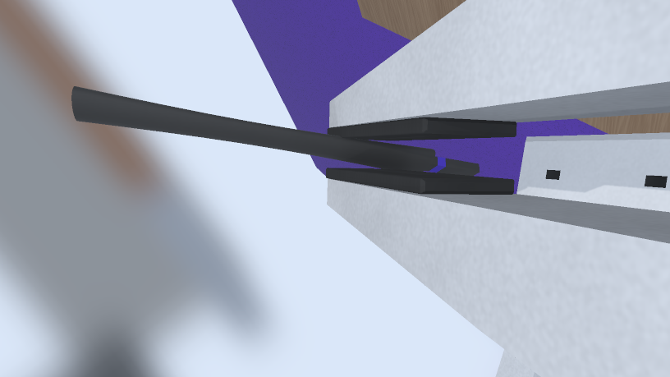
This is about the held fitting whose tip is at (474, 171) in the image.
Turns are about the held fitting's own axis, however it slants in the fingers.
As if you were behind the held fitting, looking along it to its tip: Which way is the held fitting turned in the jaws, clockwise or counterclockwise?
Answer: counterclockwise
